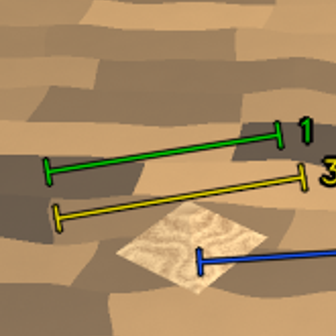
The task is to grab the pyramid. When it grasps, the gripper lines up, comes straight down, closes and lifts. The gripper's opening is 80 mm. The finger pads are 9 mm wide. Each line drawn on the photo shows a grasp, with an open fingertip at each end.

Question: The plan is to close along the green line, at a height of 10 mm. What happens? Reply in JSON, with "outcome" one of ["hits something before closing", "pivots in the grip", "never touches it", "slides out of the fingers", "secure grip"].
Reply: {"outcome": "never touches it"}
